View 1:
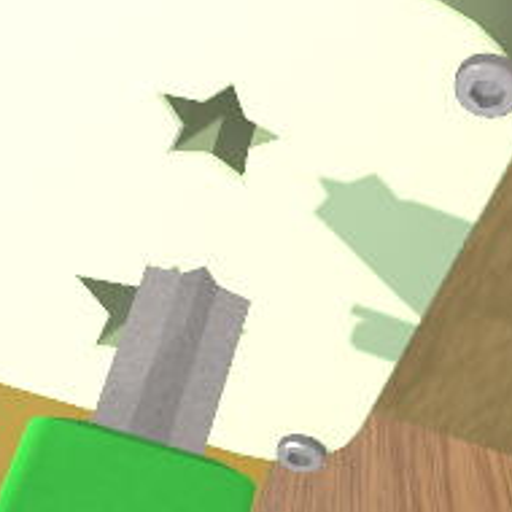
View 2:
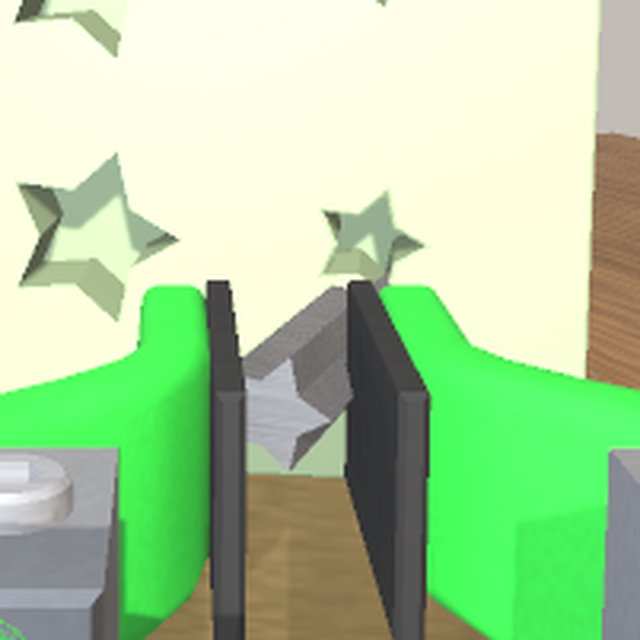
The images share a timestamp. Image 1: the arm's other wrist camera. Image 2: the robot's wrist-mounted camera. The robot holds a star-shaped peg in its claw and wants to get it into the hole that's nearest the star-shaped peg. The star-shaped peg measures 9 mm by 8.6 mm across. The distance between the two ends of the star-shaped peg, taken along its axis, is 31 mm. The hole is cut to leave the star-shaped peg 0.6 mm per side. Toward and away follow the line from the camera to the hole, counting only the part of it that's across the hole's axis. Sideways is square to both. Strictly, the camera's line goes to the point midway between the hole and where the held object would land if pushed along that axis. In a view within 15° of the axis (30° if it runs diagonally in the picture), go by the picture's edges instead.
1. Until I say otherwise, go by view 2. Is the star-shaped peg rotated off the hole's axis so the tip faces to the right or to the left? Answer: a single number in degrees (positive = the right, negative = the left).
+13
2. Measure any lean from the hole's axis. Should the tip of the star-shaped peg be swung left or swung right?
It should be swung left.
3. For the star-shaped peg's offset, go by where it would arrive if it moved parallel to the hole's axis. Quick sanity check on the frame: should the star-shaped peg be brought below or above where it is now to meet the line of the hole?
Above
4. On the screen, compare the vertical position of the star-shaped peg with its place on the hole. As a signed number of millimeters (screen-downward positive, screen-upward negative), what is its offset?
+2.4 mm
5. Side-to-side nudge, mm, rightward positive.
-0.6 mm
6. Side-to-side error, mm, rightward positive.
0.6 mm
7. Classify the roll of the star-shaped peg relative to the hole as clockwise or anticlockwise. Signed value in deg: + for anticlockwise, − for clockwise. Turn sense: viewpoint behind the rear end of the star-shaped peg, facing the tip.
0
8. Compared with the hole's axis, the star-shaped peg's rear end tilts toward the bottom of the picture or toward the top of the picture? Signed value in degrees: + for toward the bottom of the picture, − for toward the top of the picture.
-1
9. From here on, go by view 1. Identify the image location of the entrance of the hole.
(218, 132)
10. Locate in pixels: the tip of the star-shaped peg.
(197, 289)
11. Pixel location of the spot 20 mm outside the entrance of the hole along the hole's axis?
(167, 287)
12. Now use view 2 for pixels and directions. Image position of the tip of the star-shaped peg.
(370, 317)
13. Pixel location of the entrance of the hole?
(368, 246)
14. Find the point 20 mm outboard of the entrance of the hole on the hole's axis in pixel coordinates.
(364, 292)
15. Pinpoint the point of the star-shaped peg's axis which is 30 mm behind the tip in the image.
(274, 410)
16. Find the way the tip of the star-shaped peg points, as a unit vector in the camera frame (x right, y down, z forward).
[0.36, -0.12, 0.92]
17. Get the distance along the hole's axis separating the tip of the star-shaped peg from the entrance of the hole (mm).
19.8 mm
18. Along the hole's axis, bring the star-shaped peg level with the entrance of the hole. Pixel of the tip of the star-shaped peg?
(373, 268)
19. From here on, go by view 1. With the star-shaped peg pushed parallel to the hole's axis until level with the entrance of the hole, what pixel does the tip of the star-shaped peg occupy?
(244, 137)
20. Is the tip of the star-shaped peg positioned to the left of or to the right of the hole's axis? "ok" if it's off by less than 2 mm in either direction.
Right
